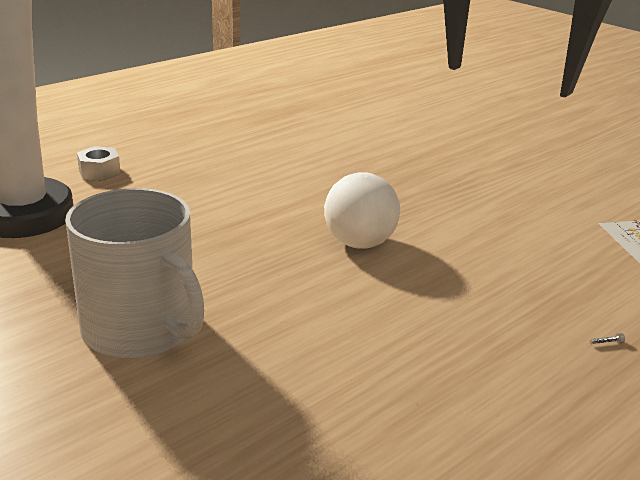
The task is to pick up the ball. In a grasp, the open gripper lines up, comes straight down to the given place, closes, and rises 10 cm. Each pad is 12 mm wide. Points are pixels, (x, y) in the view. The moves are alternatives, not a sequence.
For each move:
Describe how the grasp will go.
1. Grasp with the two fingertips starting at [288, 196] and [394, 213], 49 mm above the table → A finger catches its edge, and pushes it aside.
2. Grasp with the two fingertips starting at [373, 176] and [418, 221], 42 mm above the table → It slips out as the fingers close.
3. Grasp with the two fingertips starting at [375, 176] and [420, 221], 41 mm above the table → It slips out as the fingers close.
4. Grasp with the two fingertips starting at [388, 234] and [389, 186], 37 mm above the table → It slips out of the fingers as they lift.
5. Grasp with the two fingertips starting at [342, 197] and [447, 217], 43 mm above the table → A finger hits the ball on the way in.
